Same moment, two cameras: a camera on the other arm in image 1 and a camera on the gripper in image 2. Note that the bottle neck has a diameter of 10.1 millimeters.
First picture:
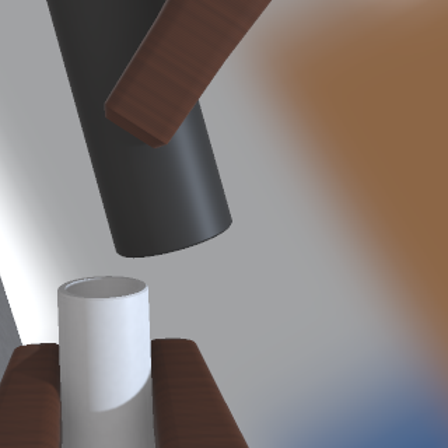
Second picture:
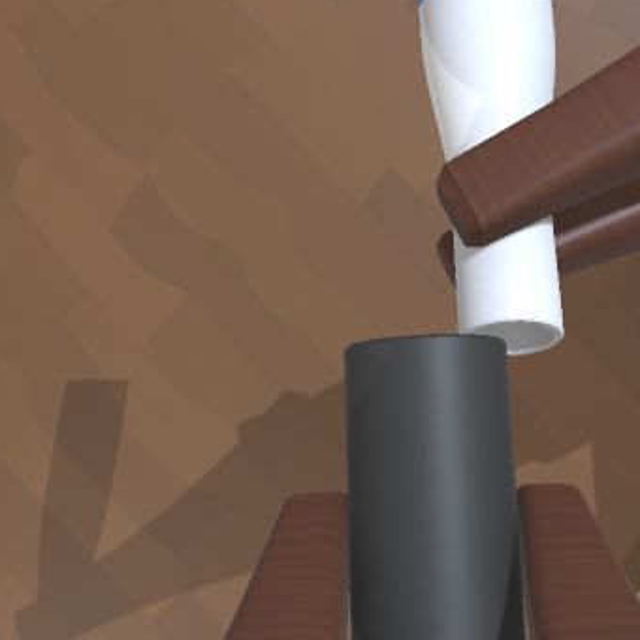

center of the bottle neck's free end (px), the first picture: (102, 286)
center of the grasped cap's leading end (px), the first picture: (174, 237)
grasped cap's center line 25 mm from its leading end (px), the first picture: (118, 36)
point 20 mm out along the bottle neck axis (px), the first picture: (95, 105)
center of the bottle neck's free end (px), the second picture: (511, 338)
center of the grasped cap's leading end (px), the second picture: (424, 344)
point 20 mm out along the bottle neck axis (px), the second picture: (529, 557)
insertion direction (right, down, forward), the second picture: [-0.03, -0.85, 0.53]
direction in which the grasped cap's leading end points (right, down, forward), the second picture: [-0.04, -0.95, 0.32]
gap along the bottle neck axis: 3.4 mm
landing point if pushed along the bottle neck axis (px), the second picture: (423, 307)
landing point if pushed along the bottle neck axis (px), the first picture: (175, 266)

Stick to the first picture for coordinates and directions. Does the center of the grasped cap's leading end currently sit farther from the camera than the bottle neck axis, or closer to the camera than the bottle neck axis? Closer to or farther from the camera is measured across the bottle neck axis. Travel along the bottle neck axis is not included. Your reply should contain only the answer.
farther

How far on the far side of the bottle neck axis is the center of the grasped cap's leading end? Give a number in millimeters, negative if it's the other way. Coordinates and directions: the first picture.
8.7

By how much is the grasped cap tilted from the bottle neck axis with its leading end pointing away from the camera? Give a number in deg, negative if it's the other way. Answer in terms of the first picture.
0.9

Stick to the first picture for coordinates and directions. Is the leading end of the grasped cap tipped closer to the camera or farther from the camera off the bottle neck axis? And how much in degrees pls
farther, 0.9°

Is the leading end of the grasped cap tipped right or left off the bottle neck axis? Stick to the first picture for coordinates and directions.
right

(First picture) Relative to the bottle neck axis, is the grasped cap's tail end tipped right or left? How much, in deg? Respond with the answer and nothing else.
left, 13.4°
